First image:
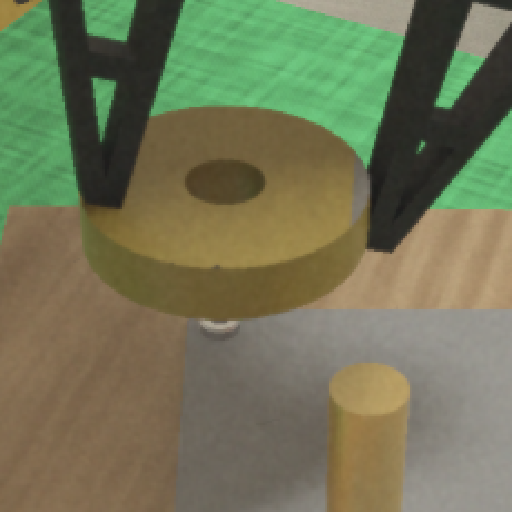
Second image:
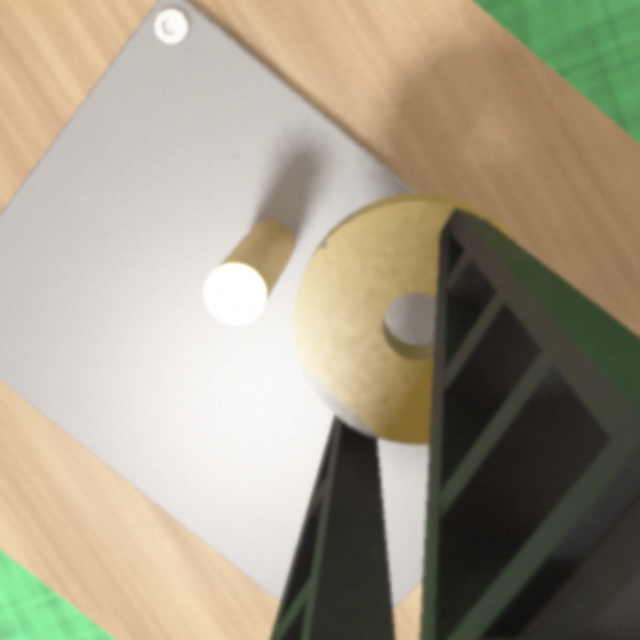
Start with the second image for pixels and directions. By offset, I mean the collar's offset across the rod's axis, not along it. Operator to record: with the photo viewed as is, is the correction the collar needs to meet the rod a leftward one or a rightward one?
Leftward
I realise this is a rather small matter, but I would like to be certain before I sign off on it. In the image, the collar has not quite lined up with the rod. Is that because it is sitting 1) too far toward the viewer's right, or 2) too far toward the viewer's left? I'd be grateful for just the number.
1
